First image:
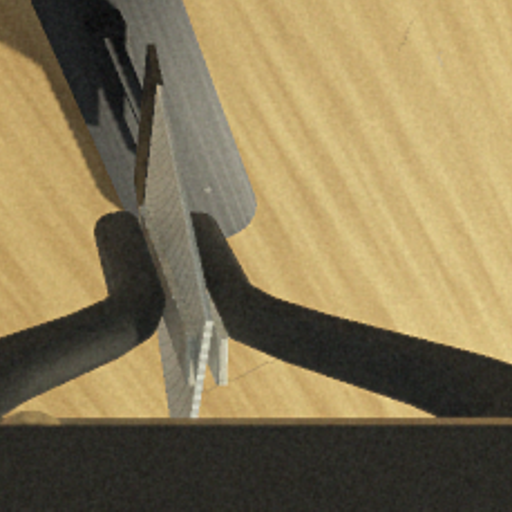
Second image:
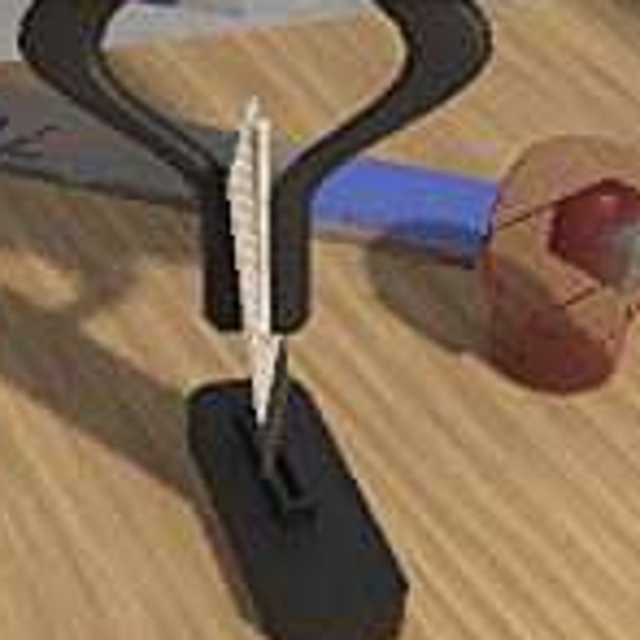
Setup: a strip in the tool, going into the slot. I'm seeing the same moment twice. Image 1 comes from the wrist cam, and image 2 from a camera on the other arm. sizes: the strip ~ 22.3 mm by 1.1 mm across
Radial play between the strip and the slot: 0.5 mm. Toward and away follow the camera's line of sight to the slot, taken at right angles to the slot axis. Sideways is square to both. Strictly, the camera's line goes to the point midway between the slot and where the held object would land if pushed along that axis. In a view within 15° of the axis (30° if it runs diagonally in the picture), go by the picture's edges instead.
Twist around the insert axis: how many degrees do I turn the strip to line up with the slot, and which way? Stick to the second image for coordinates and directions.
24°, counterclockwise

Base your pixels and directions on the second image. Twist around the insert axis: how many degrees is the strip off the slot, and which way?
24°, clockwise

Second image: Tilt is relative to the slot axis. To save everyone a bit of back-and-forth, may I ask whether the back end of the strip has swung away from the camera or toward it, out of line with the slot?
Toward

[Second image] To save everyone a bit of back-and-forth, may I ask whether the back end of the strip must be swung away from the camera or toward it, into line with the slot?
Away

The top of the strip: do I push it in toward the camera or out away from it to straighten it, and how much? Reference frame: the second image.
Out away from the camera, 3 degrees

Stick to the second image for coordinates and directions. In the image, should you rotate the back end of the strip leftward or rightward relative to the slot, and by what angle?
Rightward, 9°
